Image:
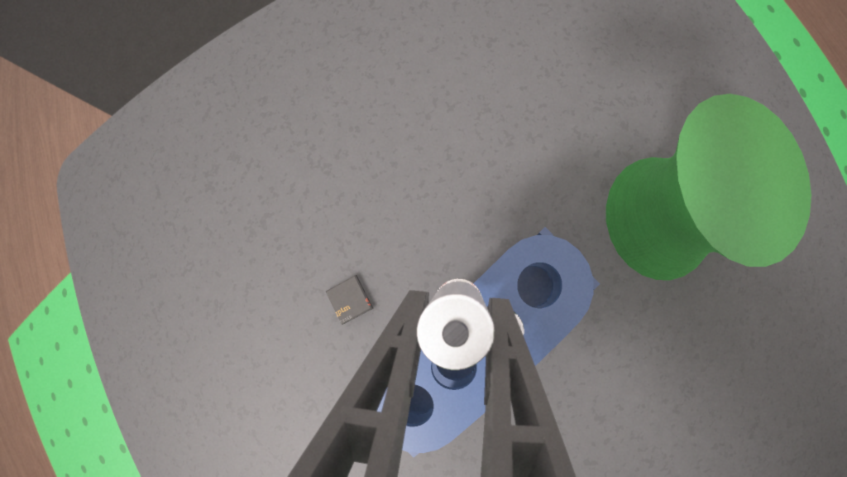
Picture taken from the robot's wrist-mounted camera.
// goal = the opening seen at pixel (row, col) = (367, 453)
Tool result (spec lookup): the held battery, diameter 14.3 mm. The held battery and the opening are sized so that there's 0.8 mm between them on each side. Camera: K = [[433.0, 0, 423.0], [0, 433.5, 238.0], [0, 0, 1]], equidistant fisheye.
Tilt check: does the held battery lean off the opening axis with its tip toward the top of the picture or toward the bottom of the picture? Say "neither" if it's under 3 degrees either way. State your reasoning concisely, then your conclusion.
Tip at (458, 302)
50 mm back along its center line: (455, 333)
If it were straight, that would be at (448, 307)
The difference has a component of 26.2 px toward the bottom of the picture
At about 5.4 px/mm, that's 26.2 / 5.4 = 4.9 mm
Its back end leans asin(4.9 / 50) = 6° that way, so its tip points toward the top of the picture
Answer: Up
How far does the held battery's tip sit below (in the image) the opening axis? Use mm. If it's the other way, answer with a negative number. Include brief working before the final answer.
Tip at (458, 302), opening at (453, 367)
Gap along the axis ≈ 20.3 mm
Pushed straight in, it lands at (460, 301)
Its miss has a component of 66.2 px toward the top of the picture
Scale that way ≈ 2.87 px/mm
Offset = 66.2 / 2.87 = 23.1 mm
Answer: -23.1
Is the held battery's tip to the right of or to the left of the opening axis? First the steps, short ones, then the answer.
Tip at (458, 302), opening at (453, 367)
Gap along the axis ≈ 20.3 mm
Pushed straight in, it lands at (460, 301)
Its miss has a component of 6.7 px to the right
Scale that way ≈ 2.89 px/mm
Offset = 6.7 / 2.89 = 2.3 mm
Answer: Right
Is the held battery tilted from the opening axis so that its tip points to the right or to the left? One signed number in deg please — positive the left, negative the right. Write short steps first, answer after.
Tip at (458, 302)
50 mm back along its center line: (455, 333)
If it were straight, that would be at (448, 307)
The difference has a component of 7.1 px to the right
At about 5.43 px/mm, that's 7.1 / 5.43 = 1.3 mm
Its back end leans asin(1.3 / 50) = 1° that way, so its tip points to the left
Answer: 1
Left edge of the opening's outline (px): (431, 367)
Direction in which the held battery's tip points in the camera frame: [0.09, 0.03, 1.00]
